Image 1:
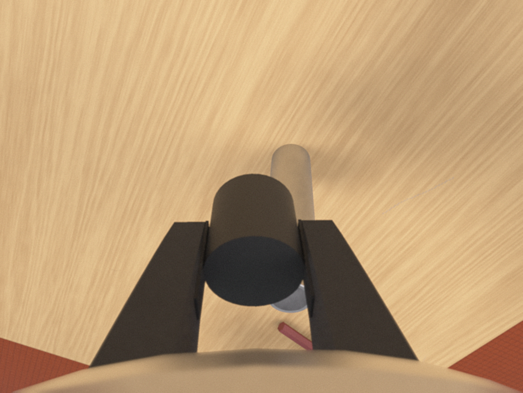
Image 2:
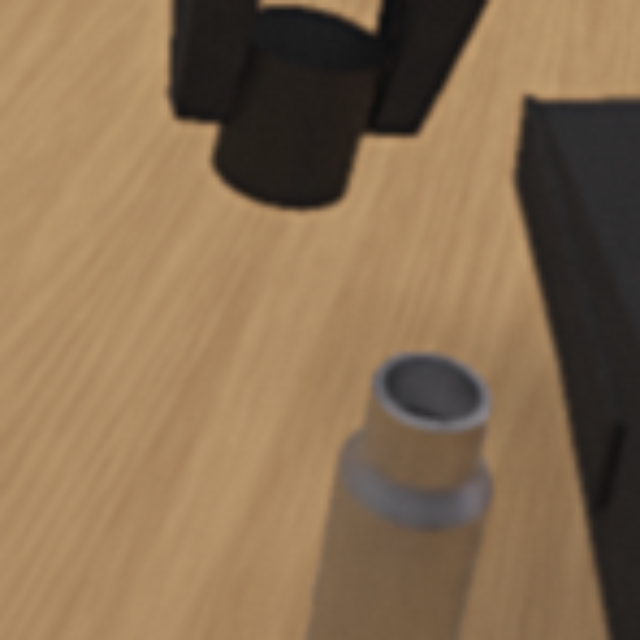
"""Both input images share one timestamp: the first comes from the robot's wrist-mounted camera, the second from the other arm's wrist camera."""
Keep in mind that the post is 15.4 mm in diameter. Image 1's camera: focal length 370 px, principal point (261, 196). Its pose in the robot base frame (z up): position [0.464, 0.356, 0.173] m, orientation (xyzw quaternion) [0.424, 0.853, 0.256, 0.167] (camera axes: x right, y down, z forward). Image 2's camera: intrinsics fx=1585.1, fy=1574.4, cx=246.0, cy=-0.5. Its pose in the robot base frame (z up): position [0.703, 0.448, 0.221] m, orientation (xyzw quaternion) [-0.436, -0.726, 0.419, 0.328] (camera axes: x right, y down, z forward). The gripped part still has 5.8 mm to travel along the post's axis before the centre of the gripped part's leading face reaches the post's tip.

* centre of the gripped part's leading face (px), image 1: (253, 207)
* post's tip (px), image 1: (289, 298)
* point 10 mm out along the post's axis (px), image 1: (289, 324)
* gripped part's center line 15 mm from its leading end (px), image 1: (253, 247)
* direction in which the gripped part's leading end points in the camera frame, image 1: [-0.03, -0.58, 0.82]
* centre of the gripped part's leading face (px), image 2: (279, 173)
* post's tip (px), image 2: (432, 388)
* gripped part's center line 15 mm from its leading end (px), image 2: (301, 84)
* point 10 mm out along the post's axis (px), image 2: (445, 325)
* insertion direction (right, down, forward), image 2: [-0.11, 0.89, 0.43]
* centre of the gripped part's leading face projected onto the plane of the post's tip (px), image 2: (274, 206)
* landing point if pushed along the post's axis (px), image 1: (255, 194)
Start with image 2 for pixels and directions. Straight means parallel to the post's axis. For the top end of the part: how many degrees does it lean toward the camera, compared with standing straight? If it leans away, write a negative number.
-2°
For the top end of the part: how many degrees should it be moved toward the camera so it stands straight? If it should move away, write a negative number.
+2°
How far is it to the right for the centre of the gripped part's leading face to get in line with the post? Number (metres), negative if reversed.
0.025
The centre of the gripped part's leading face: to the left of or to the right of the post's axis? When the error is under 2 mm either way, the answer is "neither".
left
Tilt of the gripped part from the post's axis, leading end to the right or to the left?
left
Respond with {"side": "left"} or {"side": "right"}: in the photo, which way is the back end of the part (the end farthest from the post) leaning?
{"side": "right"}
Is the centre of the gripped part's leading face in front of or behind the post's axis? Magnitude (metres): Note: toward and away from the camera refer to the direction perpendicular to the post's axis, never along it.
behind, 0.035 m
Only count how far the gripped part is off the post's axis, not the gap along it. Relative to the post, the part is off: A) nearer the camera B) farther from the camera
B
